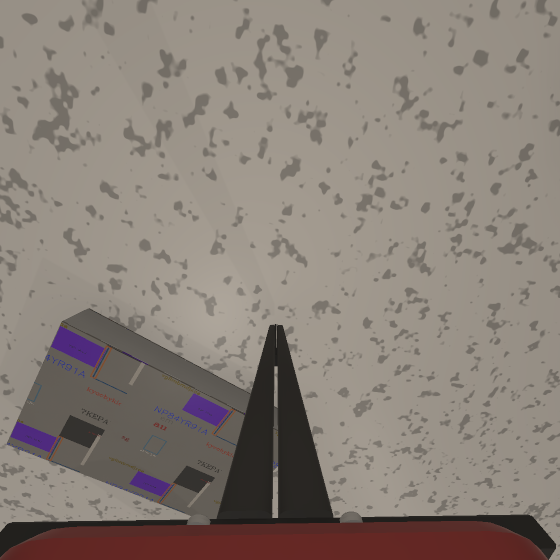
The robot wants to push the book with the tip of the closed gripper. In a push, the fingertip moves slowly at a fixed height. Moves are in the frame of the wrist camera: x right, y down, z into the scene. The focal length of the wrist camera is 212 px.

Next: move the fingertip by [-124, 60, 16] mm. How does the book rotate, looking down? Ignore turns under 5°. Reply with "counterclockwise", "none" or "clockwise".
counterclockwise

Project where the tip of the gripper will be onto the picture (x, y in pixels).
[122, 399]

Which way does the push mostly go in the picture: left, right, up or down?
left

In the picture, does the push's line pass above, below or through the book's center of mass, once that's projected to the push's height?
Above it

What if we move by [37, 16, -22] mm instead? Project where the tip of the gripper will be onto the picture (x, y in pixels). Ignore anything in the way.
[334, 362]
